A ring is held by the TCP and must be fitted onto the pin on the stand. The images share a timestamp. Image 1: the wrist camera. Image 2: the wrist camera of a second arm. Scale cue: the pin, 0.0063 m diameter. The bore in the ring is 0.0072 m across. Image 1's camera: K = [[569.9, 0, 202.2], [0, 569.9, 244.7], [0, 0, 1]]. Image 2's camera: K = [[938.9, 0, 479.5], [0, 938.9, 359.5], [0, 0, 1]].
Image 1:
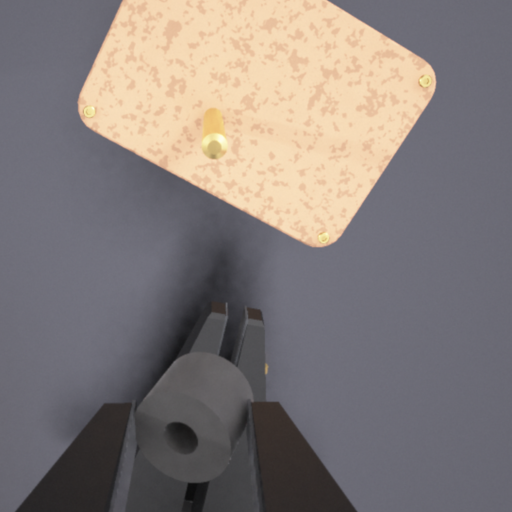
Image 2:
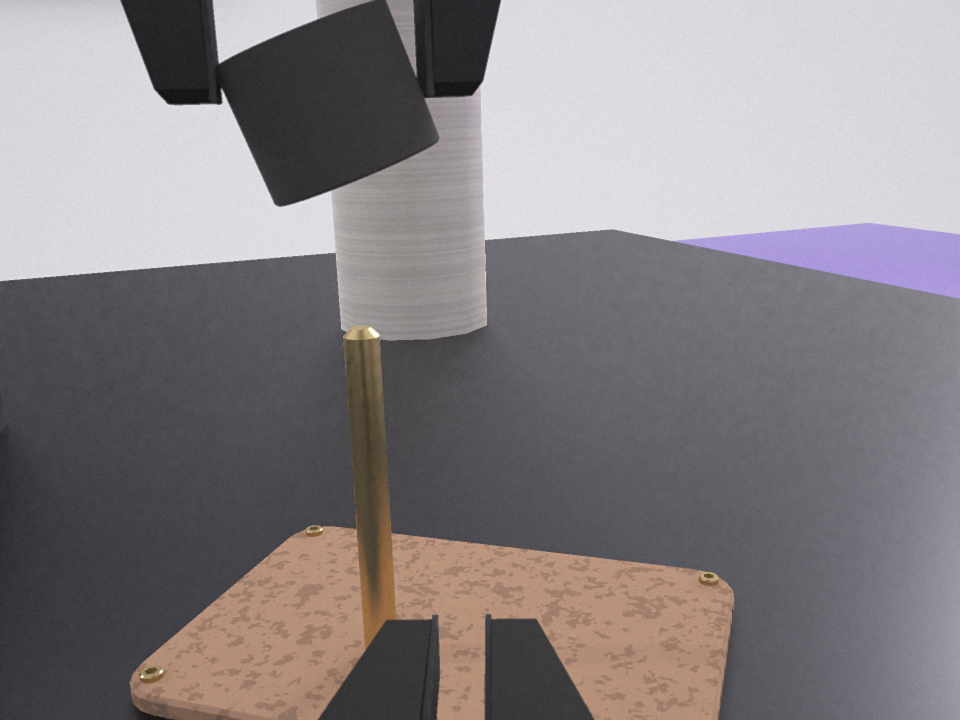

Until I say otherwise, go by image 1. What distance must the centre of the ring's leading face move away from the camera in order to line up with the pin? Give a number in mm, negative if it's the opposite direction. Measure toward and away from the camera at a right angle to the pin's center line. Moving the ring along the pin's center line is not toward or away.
-48.5
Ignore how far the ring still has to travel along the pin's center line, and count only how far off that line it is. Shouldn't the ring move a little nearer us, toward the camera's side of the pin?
Yes
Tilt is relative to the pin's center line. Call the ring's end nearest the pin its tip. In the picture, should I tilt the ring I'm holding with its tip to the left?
Yes
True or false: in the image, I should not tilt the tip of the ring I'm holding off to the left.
False
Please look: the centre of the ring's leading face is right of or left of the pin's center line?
Left
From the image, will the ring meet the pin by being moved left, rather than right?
No
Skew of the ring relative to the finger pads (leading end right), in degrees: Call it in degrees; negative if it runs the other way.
19.7
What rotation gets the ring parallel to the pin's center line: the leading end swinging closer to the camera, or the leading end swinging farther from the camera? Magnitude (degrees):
Closer, 0.5 degrees
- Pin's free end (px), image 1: [214, 147]
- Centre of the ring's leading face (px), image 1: [208, 393]
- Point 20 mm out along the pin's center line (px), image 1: [215, 163]
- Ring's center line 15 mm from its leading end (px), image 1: [182, 435]
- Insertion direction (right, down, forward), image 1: [0.01, -0.33, 0.94]
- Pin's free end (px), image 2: [360, 327]
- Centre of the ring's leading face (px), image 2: [358, 173]
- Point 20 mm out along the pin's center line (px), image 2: [353, 210]
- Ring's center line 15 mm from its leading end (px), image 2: [303, 44]
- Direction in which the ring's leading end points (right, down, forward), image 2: [0.36, 0.89, 0.29]
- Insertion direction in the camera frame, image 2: [0.03, 0.97, 0.26]
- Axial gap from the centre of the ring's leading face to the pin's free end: 28.9 mm
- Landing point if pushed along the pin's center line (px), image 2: [373, 412]
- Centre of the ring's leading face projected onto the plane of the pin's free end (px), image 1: [208, 330]
